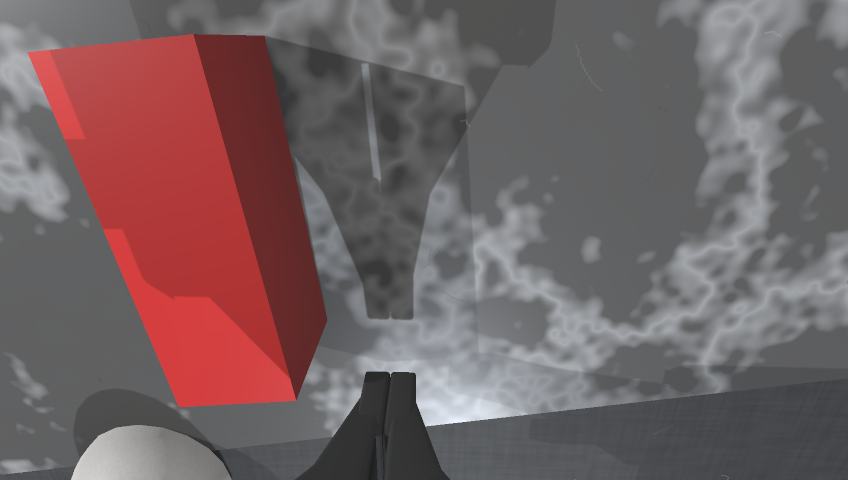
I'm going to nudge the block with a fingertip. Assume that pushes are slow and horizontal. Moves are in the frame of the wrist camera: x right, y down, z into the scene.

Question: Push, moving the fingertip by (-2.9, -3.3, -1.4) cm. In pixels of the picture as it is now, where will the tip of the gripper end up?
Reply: (261, 270)

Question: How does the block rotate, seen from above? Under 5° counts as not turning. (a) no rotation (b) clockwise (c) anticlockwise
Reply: b

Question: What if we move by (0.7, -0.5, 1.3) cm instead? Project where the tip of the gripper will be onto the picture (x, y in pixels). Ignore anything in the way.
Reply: (417, 361)
